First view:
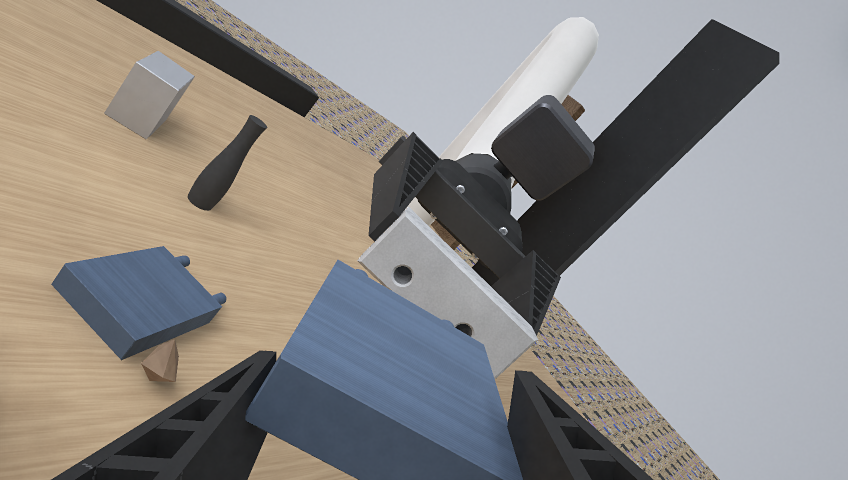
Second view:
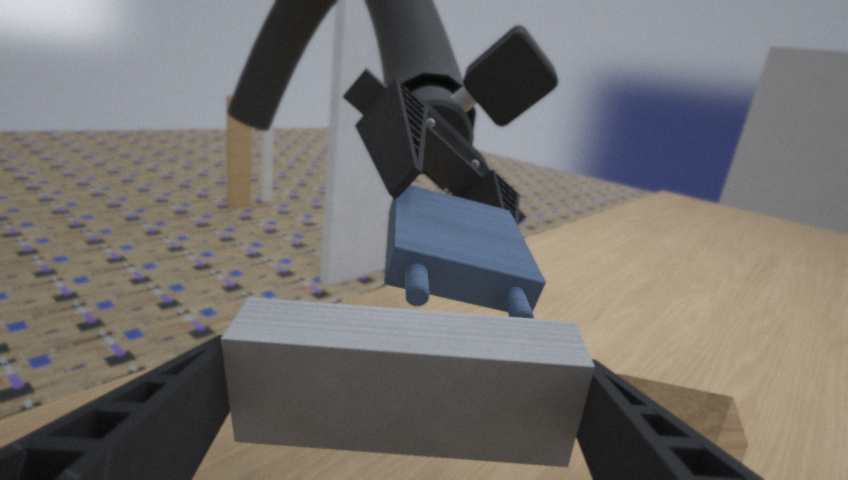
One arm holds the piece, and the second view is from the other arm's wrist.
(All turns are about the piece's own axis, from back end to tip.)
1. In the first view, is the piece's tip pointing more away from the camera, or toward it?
away
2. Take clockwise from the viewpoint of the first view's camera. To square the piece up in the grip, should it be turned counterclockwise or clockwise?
counterclockwise
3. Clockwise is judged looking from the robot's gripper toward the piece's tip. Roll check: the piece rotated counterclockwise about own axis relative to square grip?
no
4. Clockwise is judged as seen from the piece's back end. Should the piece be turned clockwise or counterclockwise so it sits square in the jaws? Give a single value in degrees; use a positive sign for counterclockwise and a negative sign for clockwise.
27
